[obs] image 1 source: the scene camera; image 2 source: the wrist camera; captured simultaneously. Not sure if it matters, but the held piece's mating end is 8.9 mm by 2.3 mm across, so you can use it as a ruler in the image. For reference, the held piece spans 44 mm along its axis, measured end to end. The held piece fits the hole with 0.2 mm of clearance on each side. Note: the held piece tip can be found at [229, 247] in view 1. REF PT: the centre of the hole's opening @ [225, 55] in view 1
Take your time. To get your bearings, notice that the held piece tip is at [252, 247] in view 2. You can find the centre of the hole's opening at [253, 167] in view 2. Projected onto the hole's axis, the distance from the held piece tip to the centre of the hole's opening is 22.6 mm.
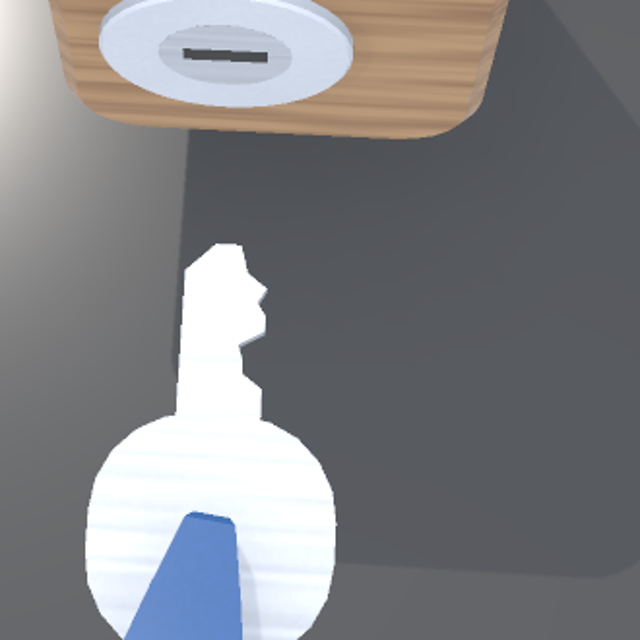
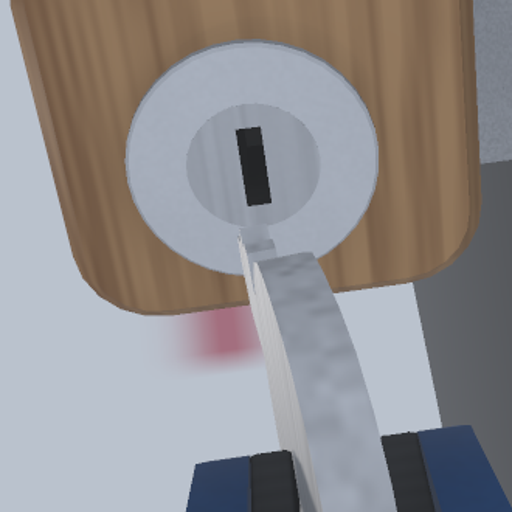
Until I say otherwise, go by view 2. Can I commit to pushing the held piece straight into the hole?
No. Swing the held piece's rear end 8 degrees to the left, pivoting on its tip. Move the held piece 1.8 mm away from the viewer. Then guide it straight in.
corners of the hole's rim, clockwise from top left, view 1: [182, 47], [267, 52], [267, 63], [183, 59]
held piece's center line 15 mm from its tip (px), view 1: [220, 385]
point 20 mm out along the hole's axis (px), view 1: [213, 223]
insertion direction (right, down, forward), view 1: [0.07, -0.94, 0.32]
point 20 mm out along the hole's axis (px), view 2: [256, 251]
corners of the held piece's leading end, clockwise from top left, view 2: [237, 236], [263, 231], [267, 257], [241, 262]
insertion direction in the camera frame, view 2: [-0.09, -0.41, 0.91]
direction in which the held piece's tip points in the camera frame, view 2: [-0.22, -0.38, 0.90]
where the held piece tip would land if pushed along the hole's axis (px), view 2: [250, 151]
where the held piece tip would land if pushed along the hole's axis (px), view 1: [241, 56]
